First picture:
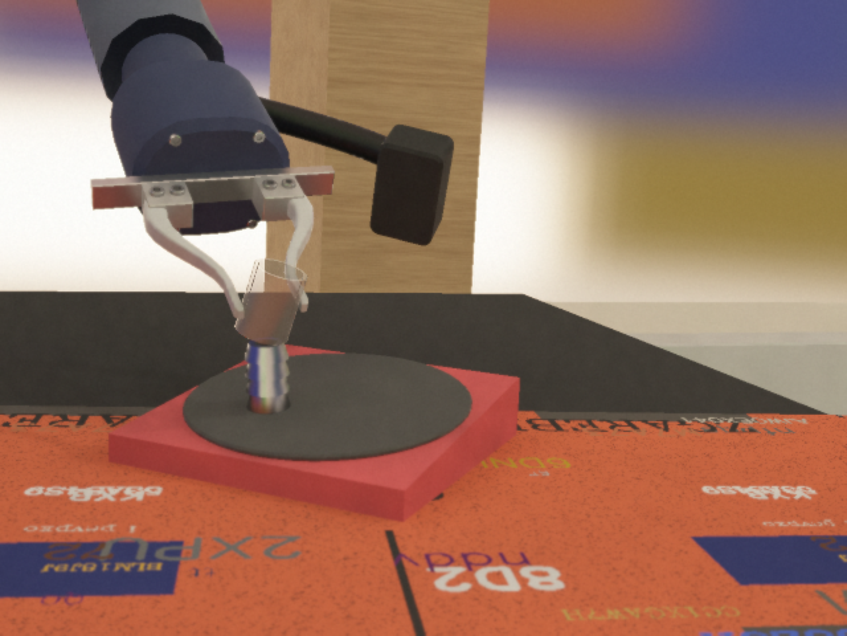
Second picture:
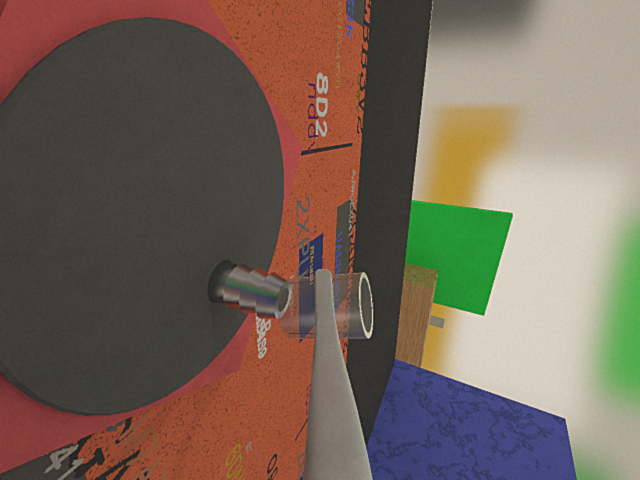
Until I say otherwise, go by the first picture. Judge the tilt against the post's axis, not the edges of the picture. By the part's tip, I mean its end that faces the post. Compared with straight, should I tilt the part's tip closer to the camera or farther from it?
Closer to the camera.
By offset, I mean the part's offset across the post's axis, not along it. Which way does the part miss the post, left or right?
left
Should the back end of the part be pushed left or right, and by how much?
Left, 18°
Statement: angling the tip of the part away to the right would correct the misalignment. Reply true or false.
true
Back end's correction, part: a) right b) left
b
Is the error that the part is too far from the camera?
Yes
